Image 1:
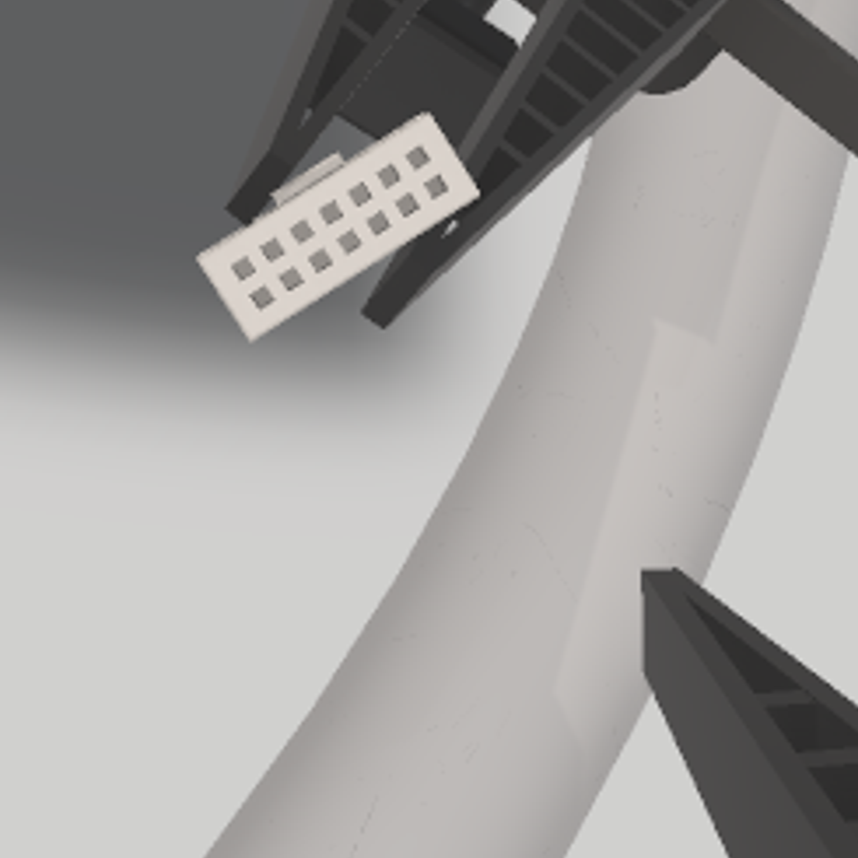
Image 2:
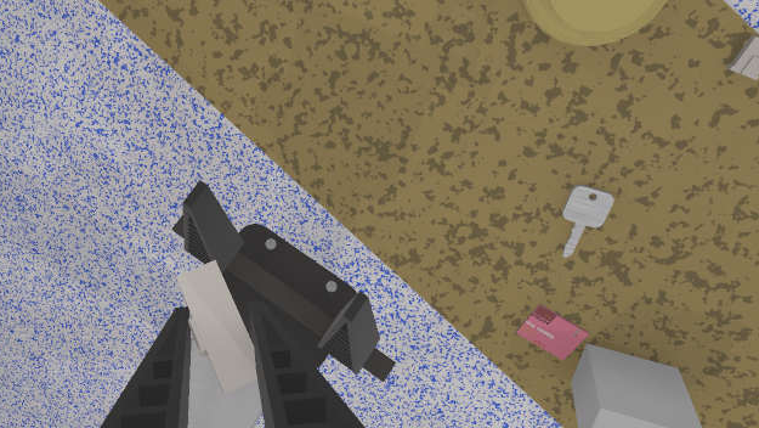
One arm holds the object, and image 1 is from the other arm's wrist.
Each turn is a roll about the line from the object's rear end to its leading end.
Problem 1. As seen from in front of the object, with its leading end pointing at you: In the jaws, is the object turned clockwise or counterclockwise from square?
Clockwise
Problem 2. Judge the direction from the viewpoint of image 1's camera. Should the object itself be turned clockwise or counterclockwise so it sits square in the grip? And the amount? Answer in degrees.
Counterclockwise, 20°
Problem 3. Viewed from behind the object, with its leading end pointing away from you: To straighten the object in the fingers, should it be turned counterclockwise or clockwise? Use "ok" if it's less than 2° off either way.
Clockwise
